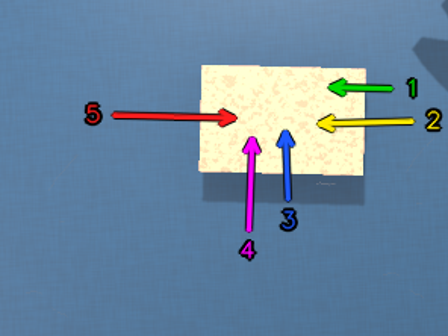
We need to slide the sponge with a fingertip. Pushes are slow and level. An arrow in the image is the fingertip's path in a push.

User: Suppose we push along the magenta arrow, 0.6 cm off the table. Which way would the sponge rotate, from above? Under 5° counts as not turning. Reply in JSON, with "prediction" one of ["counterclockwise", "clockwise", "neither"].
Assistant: {"prediction": "clockwise"}
